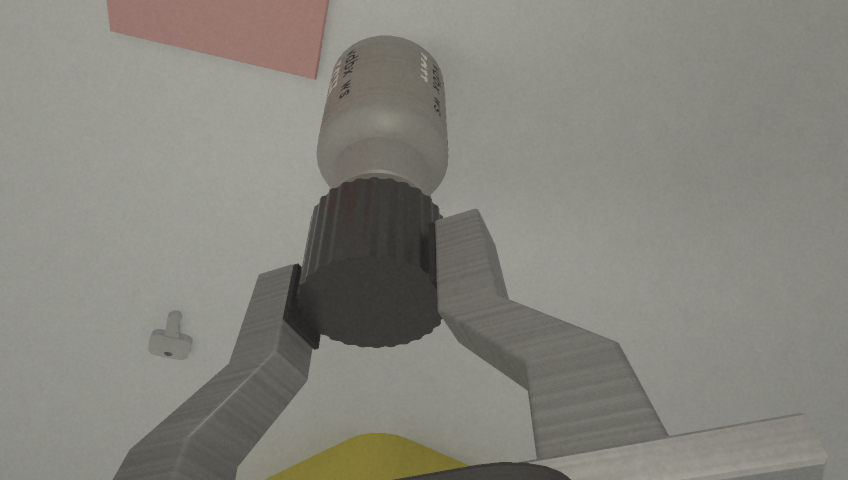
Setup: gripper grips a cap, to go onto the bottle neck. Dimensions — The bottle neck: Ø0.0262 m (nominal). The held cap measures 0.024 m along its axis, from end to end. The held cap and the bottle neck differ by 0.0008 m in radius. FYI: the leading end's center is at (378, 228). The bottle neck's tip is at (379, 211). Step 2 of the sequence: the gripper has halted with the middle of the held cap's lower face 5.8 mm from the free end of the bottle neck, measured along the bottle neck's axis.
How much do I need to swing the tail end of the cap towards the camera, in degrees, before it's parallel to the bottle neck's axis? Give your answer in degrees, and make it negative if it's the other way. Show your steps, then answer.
If it were straight, the cap would be seen about 45° from end-on
It's seen about 45° from end-on
Its tail end leans 45 - 45 = 0°
So: 0

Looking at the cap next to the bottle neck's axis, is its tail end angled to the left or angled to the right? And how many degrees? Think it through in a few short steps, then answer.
Leading end at (378, 228)
20 mm back along its center line: (373, 292)
If it were straight, that would be at (373, 292)
The difference has a component of 0.4 px to the right
At about 4.56 px/mm, that's 0.4 / 4.56 = 0.1 mm
Its tail end leans asin(0.1 / 20) = 0° that way
So: 0 degrees

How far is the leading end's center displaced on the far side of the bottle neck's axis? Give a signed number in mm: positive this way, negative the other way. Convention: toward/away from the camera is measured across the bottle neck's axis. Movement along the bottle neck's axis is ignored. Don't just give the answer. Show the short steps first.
Leading end at (378, 228), bottle neck at (379, 211)
Gap along the axis ≈ 5.8 mm
Pushed straight on, it lands at (379, 211)
Its miss has a component of 0.4 px further from the camera
Scale that way ≈ 2.88 px/mm
Offset = 0.4 / 2.88 = 0.1 mm
So: 0.1
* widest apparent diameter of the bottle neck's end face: 100 px
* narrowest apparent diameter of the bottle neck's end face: 72 px
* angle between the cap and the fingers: 0 degrees
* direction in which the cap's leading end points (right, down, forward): [-0.02, -0.71, 0.70]
